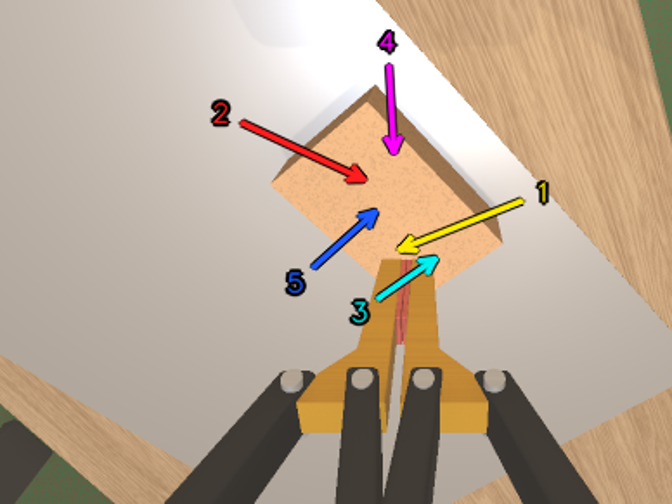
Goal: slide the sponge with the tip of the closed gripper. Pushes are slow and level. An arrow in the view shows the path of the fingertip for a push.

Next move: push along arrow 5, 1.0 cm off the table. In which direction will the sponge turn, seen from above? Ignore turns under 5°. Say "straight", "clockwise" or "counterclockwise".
straight
